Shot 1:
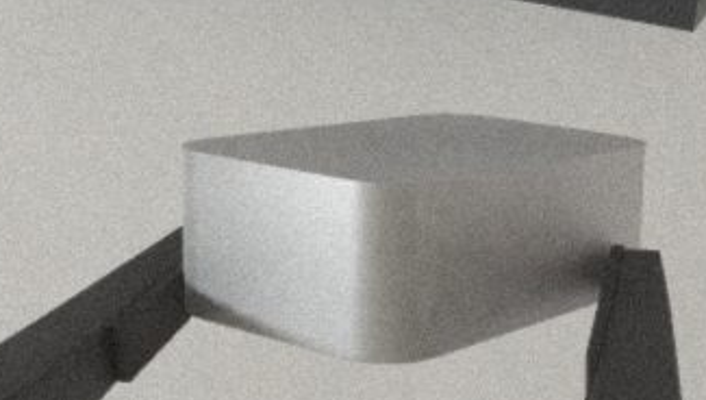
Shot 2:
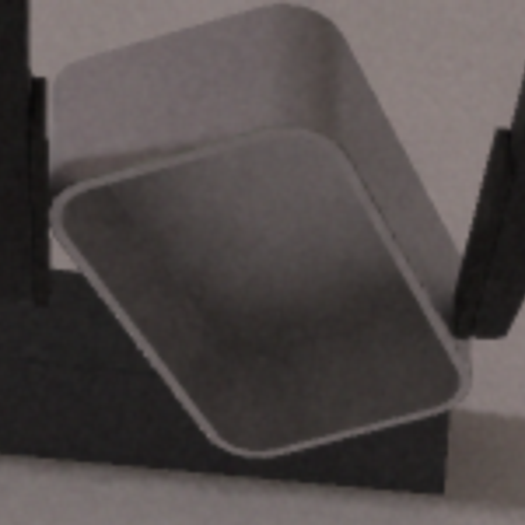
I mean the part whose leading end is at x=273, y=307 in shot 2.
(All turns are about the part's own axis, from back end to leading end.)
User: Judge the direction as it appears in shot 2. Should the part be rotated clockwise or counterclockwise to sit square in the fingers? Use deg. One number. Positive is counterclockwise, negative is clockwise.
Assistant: -29
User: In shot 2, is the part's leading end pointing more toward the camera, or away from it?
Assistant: Toward
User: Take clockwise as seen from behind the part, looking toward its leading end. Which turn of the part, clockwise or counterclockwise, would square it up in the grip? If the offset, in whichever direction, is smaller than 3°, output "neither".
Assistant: Counterclockwise
